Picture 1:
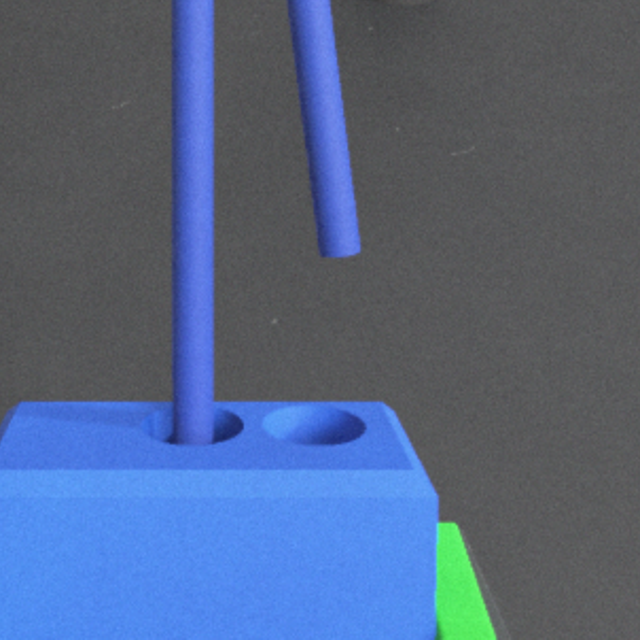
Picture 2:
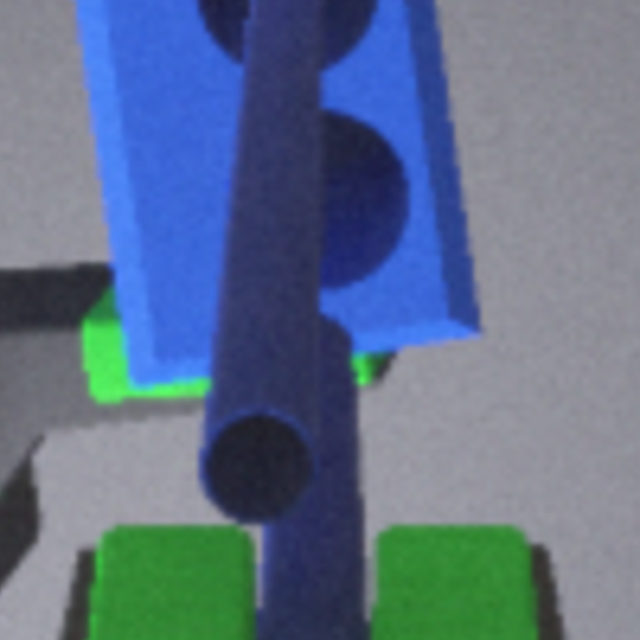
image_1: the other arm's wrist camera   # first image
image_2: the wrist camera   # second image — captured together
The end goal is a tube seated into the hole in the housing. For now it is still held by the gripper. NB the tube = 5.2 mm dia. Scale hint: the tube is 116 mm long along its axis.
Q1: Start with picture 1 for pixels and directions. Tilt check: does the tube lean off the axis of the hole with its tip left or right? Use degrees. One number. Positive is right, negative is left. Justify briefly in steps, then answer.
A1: Tip at (339, 252)
20 mm back along its center line: (319, 95)
If it were straight, that would be at (341, 93)
The difference has a component of 22.0 px left
At about 8.08 px/mm, that's 22.0 / 8.08 = 2.7 mm
Its back end leans asin(2.7 / 20) = 8° that way, so its tip points right
So: +8
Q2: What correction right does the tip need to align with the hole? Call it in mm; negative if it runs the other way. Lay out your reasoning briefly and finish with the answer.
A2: Tip at (339, 252), hole at (314, 424)
Gap along the axis ≈ 22.6 mm
Pushed straight in, it lands at (337, 426)
Its miss has a component of 23.6 px right
Scale that way ≈ 7.84 px/mm
Offset = 23.6 / 7.84 = 3.0 mm
So: -3.0
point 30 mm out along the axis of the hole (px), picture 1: (316, 193)
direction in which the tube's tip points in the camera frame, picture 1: [0.13, 0.99, 0.07]
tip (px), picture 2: (315, 355)
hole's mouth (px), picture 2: (318, 200)
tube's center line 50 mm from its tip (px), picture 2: (313, 588)
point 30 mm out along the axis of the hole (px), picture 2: (316, 350)
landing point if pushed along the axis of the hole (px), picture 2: (317, 241)
